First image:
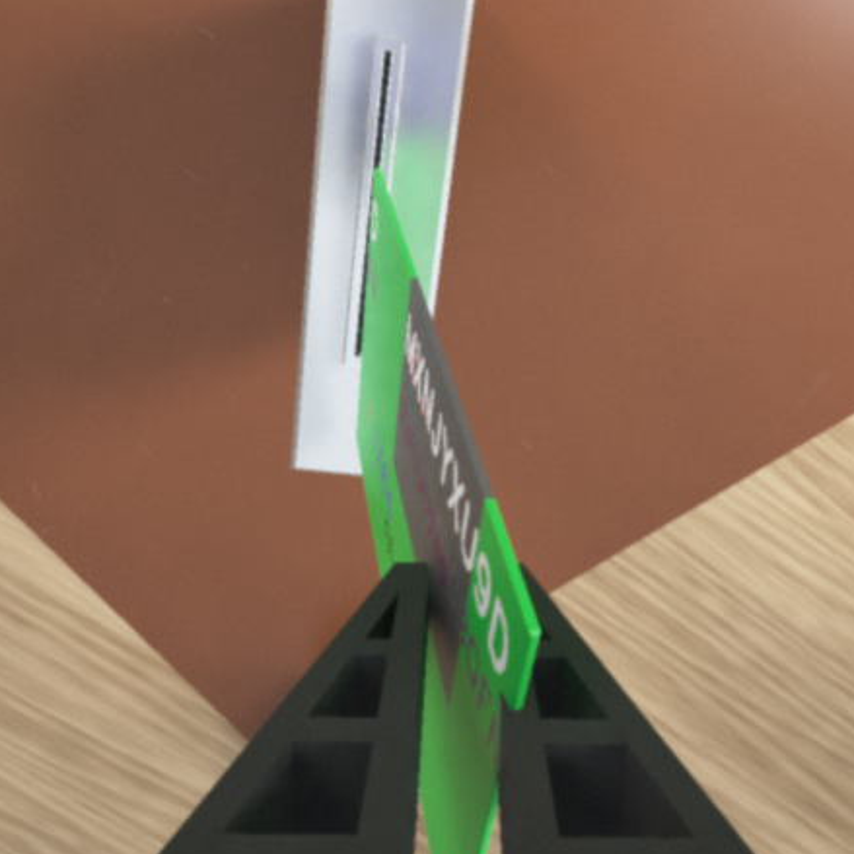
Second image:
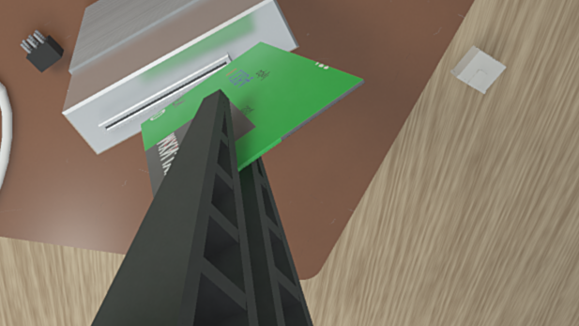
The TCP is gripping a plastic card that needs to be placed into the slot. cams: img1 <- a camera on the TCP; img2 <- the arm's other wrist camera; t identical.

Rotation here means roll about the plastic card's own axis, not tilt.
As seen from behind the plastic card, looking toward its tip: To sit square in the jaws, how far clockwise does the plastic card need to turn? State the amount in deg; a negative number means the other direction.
-6
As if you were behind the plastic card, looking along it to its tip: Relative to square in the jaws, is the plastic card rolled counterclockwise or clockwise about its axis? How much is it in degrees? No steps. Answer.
clockwise, 6°
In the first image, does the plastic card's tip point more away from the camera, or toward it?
away
